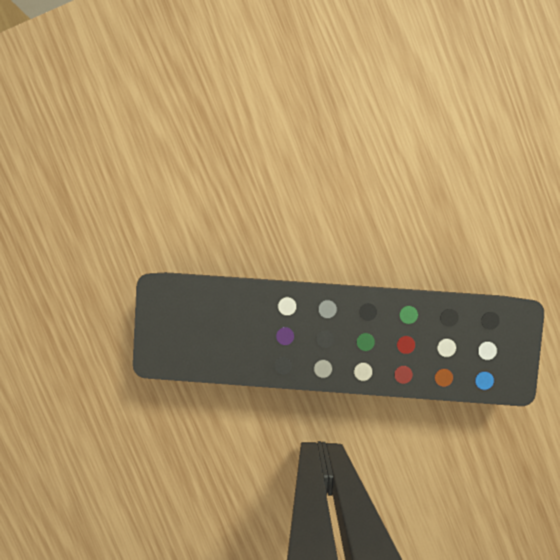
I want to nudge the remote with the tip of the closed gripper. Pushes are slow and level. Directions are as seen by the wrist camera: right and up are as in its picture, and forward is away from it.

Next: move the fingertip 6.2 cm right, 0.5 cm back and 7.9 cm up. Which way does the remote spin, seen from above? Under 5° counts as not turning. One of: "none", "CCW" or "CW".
CCW
